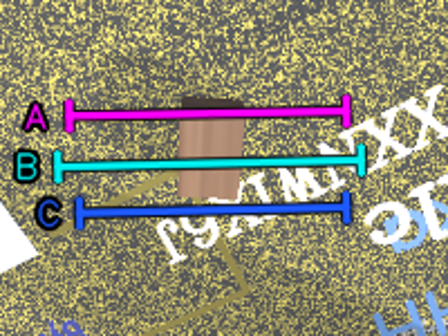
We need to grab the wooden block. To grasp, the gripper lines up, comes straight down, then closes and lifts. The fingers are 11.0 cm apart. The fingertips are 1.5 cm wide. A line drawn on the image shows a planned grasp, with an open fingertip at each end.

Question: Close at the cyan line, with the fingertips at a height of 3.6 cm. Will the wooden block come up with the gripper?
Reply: No.
